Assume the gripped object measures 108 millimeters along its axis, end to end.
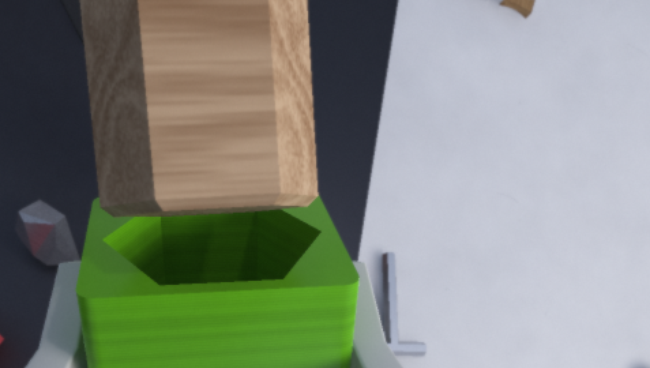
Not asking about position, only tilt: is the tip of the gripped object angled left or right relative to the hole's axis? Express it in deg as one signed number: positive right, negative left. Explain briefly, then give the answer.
Tip at [213, 211]
20 mm back along its center line: [199, 40]
If it were straight, that would be at [207, 36]
The difference has a component of 8.6 px left
At about 9.04 px/mm, that's 8.6 / 9.04 = 1.0 mm
Its tail end leans asin(1.0 / 20) = 3° that way, so its tip points right
So: 3
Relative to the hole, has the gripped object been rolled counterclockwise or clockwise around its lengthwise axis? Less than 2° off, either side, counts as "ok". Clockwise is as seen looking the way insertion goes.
ok
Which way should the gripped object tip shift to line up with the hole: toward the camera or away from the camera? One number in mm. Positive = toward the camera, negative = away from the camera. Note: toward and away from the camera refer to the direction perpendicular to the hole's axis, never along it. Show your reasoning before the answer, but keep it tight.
Tip at [213, 211], hole at [214, 235]
Gap along the axis ≈ 5.8 mm
Pushed straight in, it lands at [214, 254]
Its miss has a component of 18.6 px toward the camera
Scale that way ≈ 3.49 px/mm
Offset = 18.6 / 3.49 = 5.3 mm
So: -5.3
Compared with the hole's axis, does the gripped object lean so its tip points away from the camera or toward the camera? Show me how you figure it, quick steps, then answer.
If it were straight, the gripped object would be seen about 66° from end-on
It's seen about 92° from end-on
Its tail end leans 92 - 66 = 26° away from the camera, so its tip points toward the camera
So: Toward
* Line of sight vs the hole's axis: 64°
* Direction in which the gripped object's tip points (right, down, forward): [0.06, 0.99, 0.13]
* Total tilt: 26°
